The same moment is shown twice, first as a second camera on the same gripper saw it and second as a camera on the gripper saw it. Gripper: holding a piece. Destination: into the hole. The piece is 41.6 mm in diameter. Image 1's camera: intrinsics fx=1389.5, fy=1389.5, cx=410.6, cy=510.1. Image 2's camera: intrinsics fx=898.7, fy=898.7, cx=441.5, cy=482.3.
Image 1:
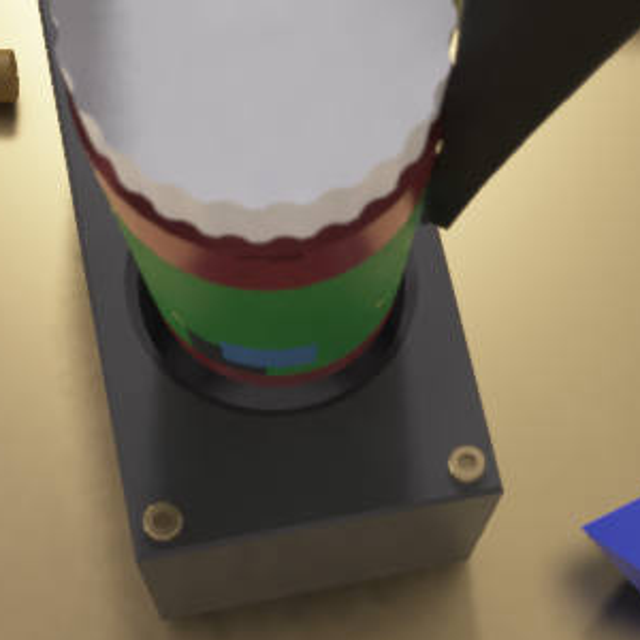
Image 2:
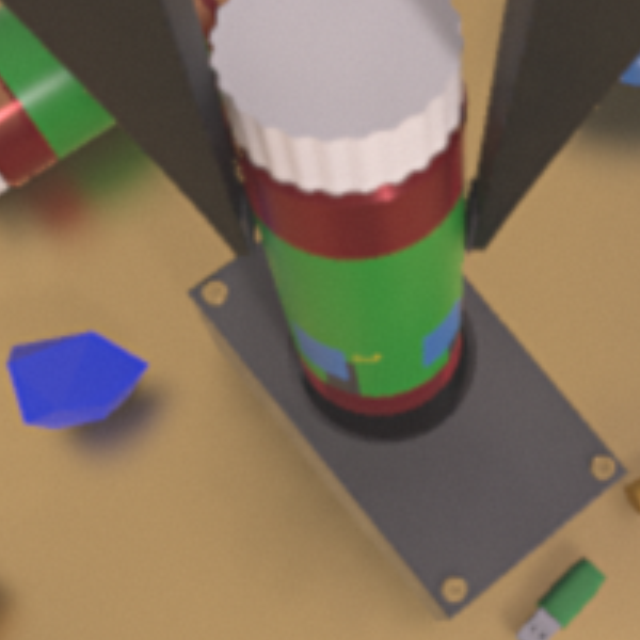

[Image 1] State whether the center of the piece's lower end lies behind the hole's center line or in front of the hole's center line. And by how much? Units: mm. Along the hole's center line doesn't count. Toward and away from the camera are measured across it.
0.3 mm in front
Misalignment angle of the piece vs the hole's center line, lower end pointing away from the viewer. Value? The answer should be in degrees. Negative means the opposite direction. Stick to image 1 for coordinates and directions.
11
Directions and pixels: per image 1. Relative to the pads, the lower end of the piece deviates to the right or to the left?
Left
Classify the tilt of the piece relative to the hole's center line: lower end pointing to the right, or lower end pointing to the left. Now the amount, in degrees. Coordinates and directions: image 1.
1 deg right
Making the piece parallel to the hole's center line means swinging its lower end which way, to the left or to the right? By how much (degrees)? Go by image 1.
1 deg left
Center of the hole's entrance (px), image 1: (272, 279)
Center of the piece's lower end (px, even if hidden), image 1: (275, 267)
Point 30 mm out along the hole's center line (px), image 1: (270, 194)
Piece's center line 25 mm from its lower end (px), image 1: (272, 225)
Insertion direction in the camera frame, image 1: [-0.08, 0.27, 0.96]
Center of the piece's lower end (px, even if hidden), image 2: (380, 344)
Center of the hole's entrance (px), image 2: (382, 351)
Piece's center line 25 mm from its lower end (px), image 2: (373, 293)
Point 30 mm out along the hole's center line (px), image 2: (384, 311)
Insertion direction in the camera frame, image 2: [-0.08, 0.16, 0.98]
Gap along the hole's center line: 5.3 mm
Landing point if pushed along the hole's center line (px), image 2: (380, 350)
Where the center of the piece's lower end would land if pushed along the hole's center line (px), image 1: (276, 280)
